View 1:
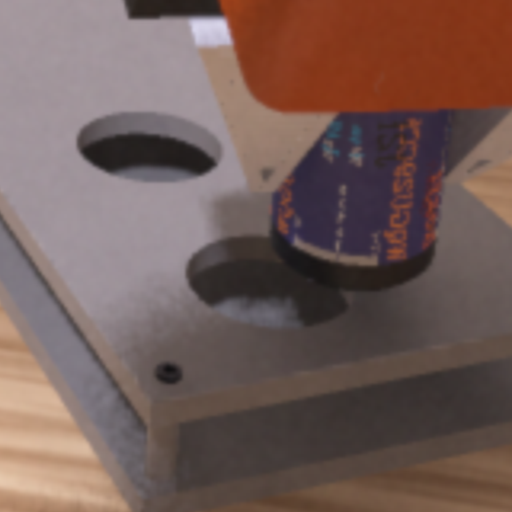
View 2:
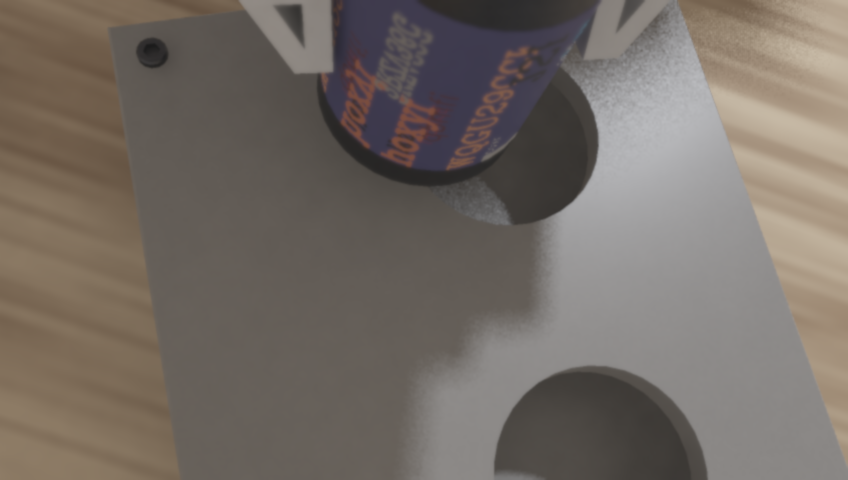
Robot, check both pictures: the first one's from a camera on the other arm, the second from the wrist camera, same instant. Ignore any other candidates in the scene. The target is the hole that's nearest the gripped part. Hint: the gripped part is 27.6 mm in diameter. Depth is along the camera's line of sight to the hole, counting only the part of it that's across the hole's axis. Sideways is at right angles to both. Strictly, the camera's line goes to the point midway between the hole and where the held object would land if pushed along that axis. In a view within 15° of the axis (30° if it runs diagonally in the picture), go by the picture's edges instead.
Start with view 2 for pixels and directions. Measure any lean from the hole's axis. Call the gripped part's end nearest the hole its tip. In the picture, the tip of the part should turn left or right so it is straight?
right
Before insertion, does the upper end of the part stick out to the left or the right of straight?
right
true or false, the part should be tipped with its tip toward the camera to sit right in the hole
false
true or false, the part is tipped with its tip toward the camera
true
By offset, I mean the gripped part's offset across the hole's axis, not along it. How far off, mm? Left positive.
12.7 mm
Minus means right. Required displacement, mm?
-12.7 mm
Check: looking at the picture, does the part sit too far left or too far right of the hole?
Too far left
